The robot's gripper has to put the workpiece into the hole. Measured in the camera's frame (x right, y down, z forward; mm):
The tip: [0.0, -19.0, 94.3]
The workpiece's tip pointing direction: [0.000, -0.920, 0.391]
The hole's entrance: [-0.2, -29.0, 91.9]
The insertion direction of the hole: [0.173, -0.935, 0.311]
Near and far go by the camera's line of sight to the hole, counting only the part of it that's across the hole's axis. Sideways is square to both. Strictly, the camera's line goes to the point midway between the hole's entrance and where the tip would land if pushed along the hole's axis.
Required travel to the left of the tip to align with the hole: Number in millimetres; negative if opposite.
2.3
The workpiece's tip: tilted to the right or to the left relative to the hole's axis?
left
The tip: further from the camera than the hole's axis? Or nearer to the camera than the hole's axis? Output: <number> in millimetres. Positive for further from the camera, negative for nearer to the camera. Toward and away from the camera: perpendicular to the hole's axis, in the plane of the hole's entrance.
5.3
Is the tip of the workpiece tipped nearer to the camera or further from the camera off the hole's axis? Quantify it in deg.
6° further
